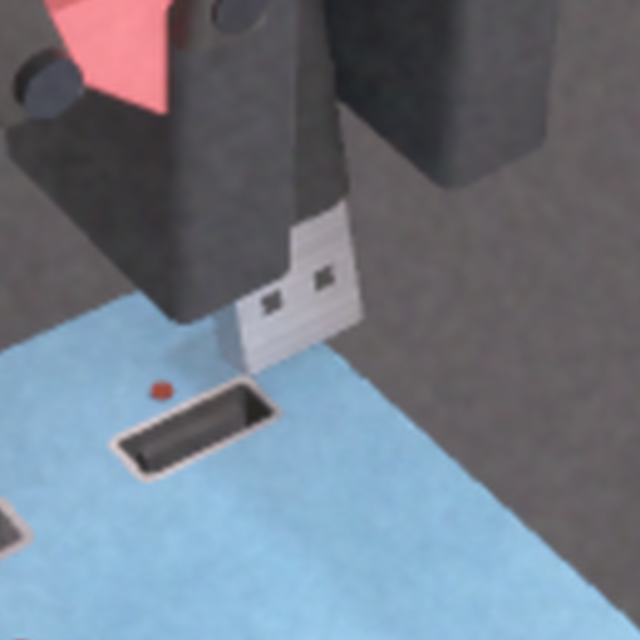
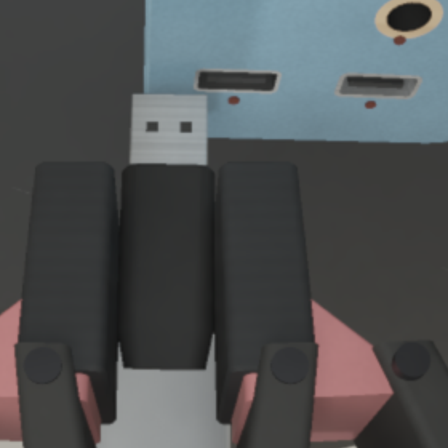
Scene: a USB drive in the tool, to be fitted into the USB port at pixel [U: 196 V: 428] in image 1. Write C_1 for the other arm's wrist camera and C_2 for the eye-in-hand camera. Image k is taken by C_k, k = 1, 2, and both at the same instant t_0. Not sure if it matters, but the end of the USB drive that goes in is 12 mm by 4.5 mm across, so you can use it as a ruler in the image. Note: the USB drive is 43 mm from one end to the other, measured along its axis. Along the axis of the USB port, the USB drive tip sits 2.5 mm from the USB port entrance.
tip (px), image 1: x=292, y=340
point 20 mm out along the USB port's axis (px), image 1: x=183, y=235
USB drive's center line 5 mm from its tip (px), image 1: x=283, y=288
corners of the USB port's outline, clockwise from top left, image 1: x=114, y=443, x=243, y=380, x=278, y=414, x=147, y=478
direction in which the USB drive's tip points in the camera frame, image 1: [0.13, 0.91, 0.39]
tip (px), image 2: x=169, y=98
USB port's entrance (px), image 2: x=237, y=81
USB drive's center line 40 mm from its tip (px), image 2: x=164, y=350
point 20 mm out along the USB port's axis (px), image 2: x=242, y=191
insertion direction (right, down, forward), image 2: [0.01, -0.86, 0.51]
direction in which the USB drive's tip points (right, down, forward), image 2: [0.02, -0.95, 0.32]
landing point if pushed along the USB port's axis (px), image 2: x=169, y=85
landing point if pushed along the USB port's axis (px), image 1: x=293, y=363
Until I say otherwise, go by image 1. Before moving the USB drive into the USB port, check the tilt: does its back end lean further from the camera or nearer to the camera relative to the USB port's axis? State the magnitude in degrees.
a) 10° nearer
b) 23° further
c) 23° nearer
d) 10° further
d
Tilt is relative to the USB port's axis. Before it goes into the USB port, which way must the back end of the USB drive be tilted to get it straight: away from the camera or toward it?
The back end must be tilted 10° toward the camera.
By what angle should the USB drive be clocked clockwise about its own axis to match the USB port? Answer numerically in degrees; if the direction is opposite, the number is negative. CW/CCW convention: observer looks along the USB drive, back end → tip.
2
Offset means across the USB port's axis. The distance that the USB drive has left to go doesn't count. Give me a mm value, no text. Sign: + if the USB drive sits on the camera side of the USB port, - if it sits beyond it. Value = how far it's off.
-7.3
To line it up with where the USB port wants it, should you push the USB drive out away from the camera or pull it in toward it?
Pull in
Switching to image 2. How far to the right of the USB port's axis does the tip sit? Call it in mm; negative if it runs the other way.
-11.0
